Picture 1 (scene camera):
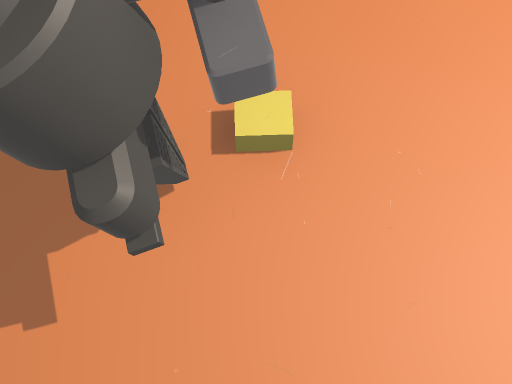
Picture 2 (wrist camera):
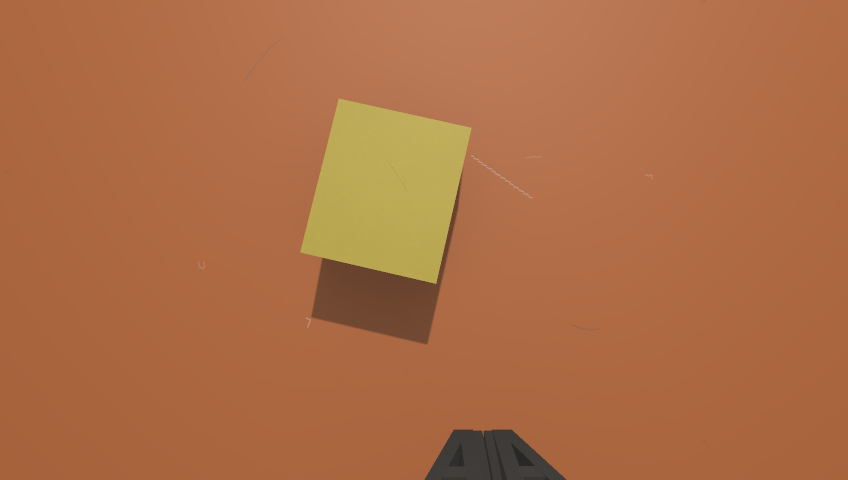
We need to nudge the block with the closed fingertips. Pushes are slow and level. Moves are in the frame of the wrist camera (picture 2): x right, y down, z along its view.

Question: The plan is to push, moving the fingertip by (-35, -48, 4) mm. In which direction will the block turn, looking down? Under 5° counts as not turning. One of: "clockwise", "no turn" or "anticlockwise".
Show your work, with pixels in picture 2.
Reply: The push goes from (482, 445) to (307, 203).
In picture 2, it goes mostly up.
The center of mass is at (390, 198).
The push's line passes left of the center of mass.
Pushing up, left of the center of mass, turns it clockwise.
Answer: clockwise
